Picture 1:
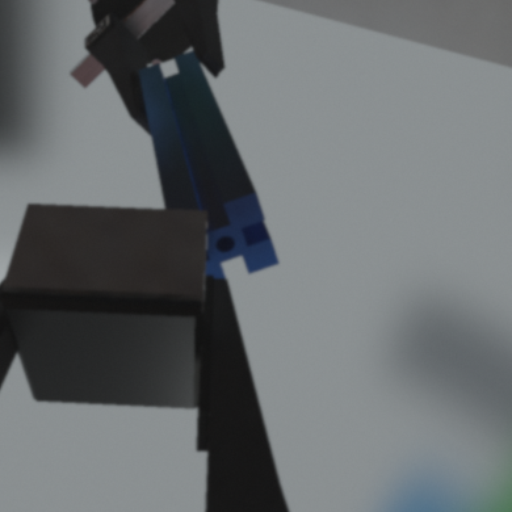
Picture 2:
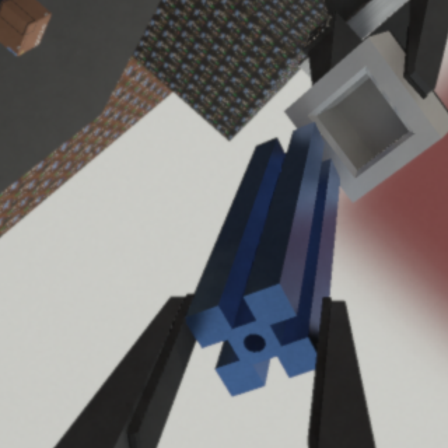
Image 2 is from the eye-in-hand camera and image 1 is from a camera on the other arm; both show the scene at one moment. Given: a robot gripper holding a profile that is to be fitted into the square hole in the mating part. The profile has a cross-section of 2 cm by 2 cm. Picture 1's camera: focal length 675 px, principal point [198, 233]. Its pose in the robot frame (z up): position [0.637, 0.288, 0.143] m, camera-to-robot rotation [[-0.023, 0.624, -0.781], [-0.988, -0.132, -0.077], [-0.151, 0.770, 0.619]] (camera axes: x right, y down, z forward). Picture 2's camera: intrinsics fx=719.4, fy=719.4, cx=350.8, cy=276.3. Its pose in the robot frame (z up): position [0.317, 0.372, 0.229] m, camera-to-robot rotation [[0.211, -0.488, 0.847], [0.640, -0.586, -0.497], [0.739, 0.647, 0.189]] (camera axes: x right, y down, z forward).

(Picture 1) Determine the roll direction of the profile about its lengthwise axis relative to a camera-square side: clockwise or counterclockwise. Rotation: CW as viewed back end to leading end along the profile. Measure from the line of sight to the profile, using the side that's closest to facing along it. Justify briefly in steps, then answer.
Across its leading end, its midline runs from [182, 259] to [268, 229]
Square to the camera, that would run from [182, 257] to [268, 230]
So it's rolled about 2° clockwise
Final answer: clockwise
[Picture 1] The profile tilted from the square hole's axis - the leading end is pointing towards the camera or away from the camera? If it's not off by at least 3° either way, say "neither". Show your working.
Leading end at [225, 244]
50 mm back along its center line: [195, 148]
If it were straight, that would be at [228, 106]
The difference has a component of 39.5 px away from the camera
At about 2.86 px/mm, that's 39.5 / 2.86 = 13.8 mm
Its back end leans asin(13.8 / 50) = 16° that way, so its leading end points towards the camera
Final answer: towards
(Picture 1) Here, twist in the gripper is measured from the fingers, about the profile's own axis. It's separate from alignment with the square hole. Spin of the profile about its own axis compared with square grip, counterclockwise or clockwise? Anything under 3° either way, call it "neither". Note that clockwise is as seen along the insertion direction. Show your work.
Across its leading end, its midline runs from [182, 259] to [268, 229]
Square in the fingers, that would run from [192, 271] to [260, 216]
So it's rolled about 24° counterclockwise
Final answer: counterclockwise
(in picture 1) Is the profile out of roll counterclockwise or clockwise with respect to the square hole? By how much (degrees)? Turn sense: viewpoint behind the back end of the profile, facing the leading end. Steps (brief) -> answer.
Across its leading end, its midline runs from [182, 259] to [268, 229]
Matched to the square hole, that would run from [180, 247] to [269, 240]
So it's rolled about 18° clockwise
Final answer: 18° clockwise
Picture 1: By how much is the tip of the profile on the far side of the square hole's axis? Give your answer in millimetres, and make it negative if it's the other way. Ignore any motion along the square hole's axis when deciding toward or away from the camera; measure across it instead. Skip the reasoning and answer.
-4.1
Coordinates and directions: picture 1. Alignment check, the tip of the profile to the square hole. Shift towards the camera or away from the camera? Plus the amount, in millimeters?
4.1 mm away
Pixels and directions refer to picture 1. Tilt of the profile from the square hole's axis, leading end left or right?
right
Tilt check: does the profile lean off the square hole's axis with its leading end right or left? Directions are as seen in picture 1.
right
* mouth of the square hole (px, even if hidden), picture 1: [123, 264]
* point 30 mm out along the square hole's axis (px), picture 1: [138, 172]
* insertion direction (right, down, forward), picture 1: [-0.05, 0.74, -0.67]
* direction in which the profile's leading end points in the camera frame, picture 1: [0.14, 0.53, -0.84]
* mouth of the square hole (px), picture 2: [360, 124]
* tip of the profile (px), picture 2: [298, 162]
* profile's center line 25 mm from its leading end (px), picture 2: [291, 192]
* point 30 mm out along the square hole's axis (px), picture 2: [325, 146]
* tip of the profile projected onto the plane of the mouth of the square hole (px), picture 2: [304, 158]
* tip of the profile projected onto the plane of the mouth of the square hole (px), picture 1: [225, 261]
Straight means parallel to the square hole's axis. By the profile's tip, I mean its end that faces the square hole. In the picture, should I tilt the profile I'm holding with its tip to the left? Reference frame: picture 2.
No
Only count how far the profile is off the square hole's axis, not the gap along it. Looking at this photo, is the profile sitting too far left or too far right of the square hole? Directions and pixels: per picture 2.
It's sitting too far left.
